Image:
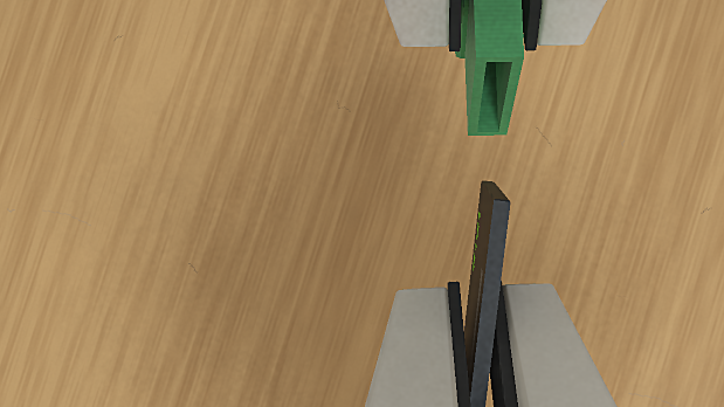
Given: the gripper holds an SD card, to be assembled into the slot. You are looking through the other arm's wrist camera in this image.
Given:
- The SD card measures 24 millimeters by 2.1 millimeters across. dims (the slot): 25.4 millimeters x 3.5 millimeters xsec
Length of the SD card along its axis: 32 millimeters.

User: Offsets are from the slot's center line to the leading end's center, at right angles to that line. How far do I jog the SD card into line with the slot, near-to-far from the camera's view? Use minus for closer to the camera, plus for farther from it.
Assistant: +7.9 mm
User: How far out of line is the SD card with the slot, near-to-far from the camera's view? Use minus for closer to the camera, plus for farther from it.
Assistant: -7.9 mm
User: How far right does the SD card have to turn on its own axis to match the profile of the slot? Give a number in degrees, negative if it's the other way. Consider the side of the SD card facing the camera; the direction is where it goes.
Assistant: -1.6
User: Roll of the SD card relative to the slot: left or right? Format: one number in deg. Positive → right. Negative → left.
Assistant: 1.6
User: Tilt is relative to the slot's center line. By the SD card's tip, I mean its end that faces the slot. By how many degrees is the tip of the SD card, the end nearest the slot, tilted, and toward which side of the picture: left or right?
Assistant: 9.2° to the right
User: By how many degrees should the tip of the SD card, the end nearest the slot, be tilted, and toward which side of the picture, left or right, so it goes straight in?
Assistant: 9.2° to the left
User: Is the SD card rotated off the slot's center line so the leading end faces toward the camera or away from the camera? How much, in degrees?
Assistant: 23.0° toward
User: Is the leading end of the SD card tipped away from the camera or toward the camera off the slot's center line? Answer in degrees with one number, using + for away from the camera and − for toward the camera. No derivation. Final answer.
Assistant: -23.0
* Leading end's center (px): (494, 189)
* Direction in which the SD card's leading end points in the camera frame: [0.11, -0.97, -0.23]
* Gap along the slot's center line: 16.2 mm
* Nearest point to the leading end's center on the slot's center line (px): (497, 205)
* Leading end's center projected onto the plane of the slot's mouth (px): (490, 77)
